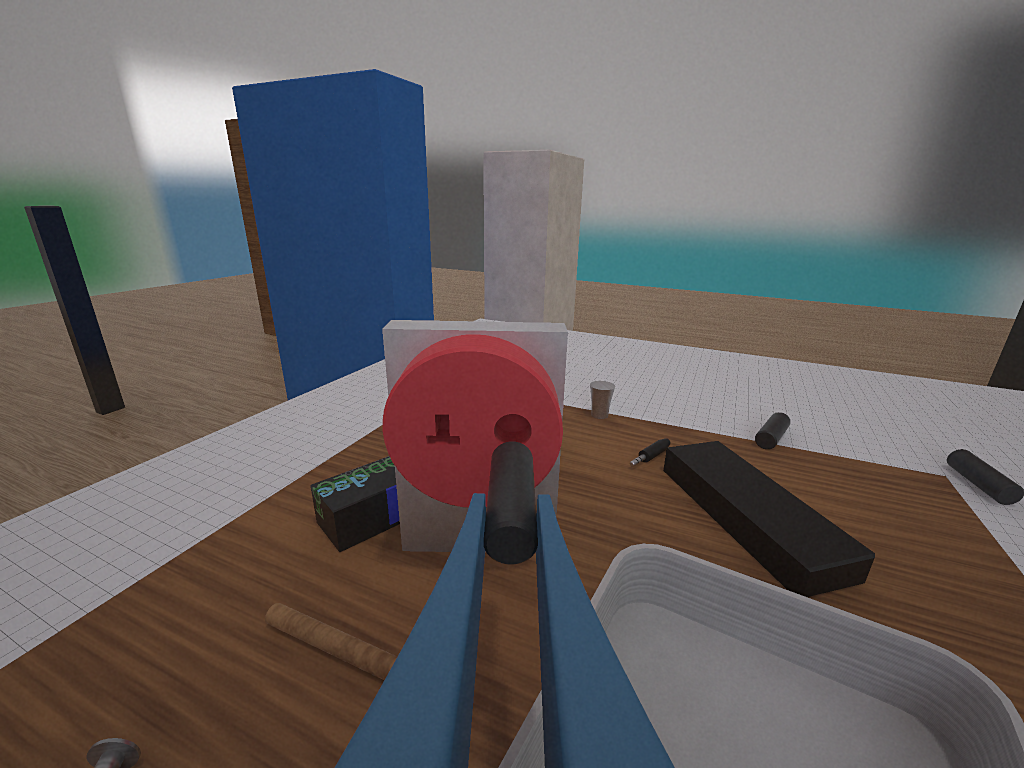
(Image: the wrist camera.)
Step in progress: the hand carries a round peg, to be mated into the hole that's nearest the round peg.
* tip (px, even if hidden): x=512, y=458
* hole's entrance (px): x=512, y=431
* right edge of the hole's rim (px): x=531, y=431
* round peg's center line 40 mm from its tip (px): x=510, y=541
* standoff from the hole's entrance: 23.6 mm
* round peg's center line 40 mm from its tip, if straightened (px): x=510, y=541
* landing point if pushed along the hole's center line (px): x=512, y=425
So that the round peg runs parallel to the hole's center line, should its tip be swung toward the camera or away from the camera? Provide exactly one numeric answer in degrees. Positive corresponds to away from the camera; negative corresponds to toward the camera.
0
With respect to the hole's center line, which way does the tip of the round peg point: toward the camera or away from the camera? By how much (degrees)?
0°
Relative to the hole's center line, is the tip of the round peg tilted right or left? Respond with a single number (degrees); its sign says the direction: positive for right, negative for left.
0
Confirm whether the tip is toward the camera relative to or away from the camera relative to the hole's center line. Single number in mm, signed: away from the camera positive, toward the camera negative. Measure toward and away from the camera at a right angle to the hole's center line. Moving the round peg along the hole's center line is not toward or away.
-2.2
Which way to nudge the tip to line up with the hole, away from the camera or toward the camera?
away
